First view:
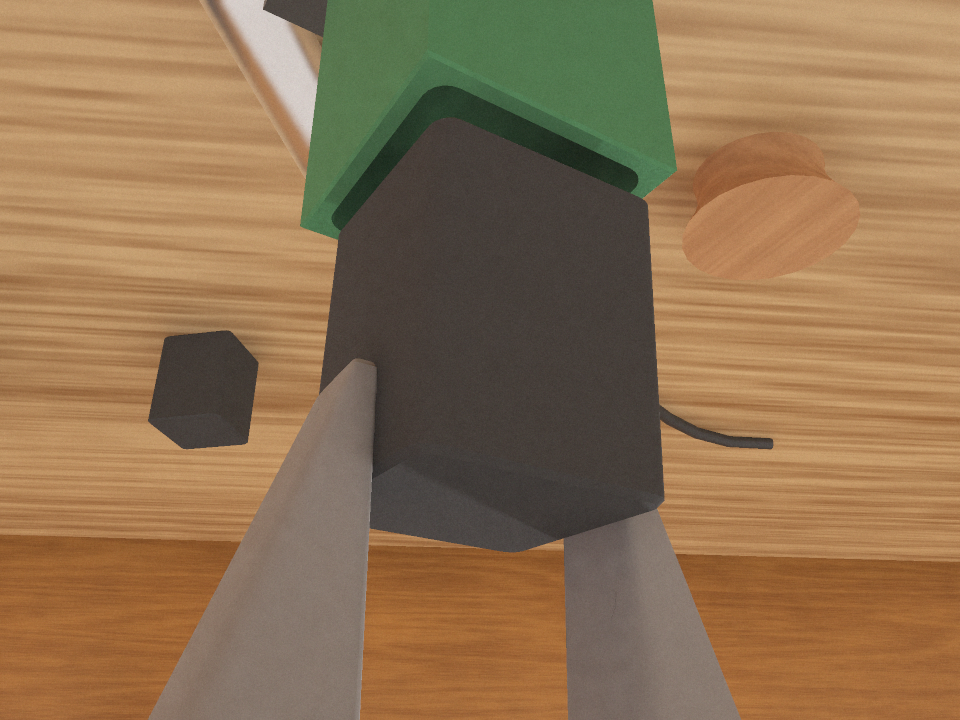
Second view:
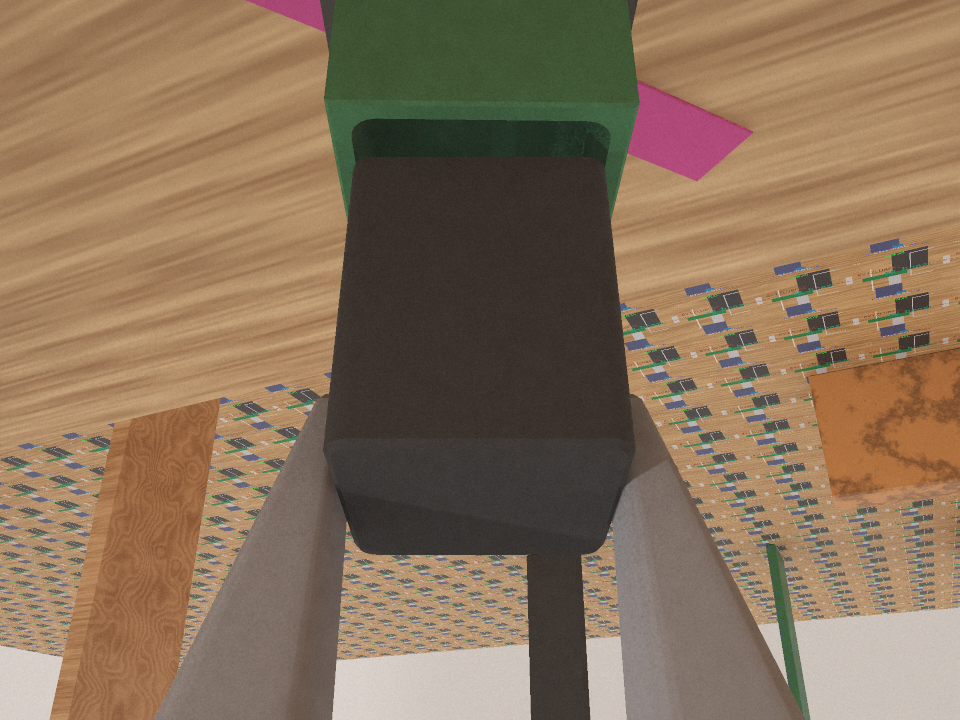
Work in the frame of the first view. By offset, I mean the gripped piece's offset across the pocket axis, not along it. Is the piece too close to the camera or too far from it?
Too close
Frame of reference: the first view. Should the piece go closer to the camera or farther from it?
Farther
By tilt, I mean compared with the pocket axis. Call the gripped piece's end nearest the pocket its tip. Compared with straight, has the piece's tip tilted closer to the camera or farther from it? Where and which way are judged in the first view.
Closer to the camera.
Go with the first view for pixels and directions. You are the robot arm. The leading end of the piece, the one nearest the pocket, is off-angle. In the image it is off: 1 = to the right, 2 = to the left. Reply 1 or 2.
1
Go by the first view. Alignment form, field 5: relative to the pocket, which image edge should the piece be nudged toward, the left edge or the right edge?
Left edge
